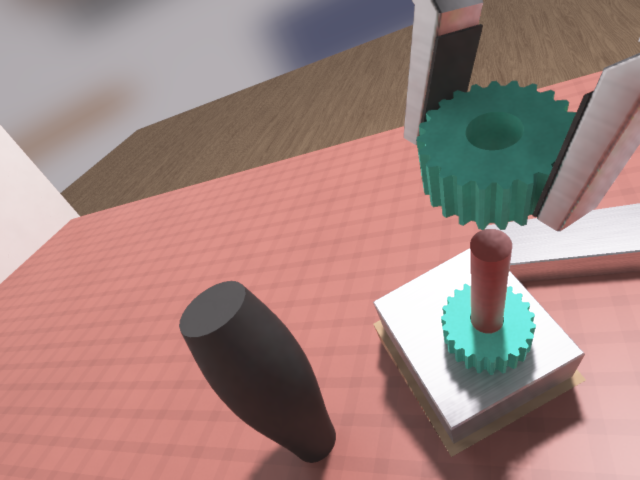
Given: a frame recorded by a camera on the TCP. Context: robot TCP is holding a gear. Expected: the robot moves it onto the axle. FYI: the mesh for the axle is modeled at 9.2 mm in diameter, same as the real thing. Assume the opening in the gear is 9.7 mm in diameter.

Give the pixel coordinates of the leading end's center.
[492, 174]

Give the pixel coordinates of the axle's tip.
[490, 245]

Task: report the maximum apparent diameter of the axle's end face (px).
43

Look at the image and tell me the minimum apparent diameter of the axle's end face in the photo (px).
33

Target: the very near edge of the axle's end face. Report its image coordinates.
[489, 262]

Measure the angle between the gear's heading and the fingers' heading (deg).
20

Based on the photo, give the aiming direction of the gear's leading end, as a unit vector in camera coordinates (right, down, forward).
[0.28, 0.55, 0.79]

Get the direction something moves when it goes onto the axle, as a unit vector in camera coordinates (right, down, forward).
[0.28, 0.55, 0.79]

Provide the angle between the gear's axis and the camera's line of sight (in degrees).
41

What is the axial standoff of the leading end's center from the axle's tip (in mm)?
20.7

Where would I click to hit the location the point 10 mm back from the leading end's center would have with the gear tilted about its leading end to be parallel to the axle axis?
[493, 137]

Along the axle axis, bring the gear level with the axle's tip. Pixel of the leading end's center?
[489, 232]

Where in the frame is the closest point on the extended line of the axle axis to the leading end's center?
[493, 187]

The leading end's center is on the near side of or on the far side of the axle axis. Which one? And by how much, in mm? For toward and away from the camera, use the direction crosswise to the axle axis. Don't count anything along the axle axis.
3.5 mm to the far side

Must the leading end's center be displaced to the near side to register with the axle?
yes

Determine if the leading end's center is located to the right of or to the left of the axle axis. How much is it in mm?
0.5 mm left

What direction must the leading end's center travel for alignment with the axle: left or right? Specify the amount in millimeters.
0.5 mm right

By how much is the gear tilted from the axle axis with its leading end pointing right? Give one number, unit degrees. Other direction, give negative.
0

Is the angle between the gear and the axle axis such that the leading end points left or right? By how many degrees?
0°

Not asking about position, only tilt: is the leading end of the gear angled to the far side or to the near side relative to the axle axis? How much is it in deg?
0°
